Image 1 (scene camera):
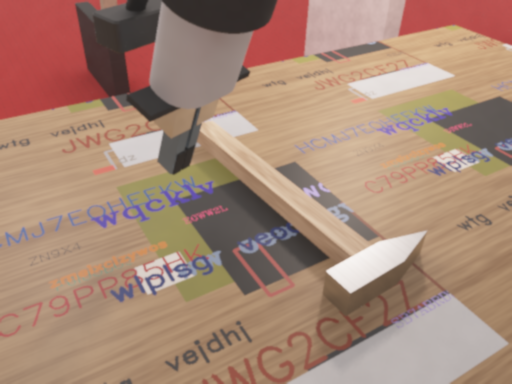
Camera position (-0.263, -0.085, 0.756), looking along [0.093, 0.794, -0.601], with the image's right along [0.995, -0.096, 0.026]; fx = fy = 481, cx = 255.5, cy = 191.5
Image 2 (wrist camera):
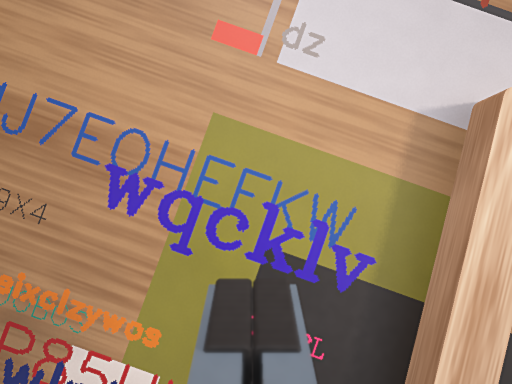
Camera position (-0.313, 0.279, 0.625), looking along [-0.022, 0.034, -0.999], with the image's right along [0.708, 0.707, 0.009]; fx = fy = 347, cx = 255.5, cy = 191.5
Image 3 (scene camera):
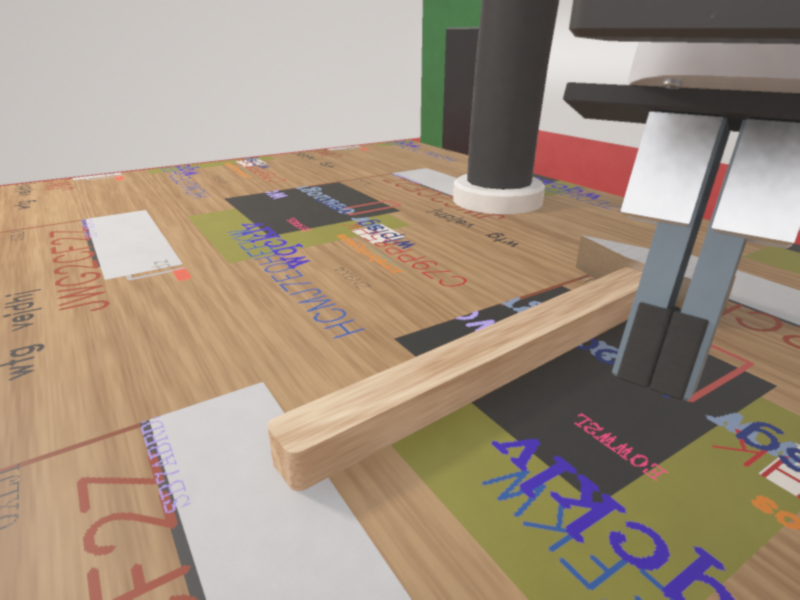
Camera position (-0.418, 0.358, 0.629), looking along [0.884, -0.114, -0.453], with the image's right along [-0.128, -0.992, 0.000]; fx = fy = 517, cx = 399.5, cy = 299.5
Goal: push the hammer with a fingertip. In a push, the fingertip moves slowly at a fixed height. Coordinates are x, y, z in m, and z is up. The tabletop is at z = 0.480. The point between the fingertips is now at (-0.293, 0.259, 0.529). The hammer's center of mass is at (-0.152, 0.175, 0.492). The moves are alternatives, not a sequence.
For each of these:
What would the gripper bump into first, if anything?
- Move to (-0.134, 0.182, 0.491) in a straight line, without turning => The hammer
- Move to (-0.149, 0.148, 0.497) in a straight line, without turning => The hammer
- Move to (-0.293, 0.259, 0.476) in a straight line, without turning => The table
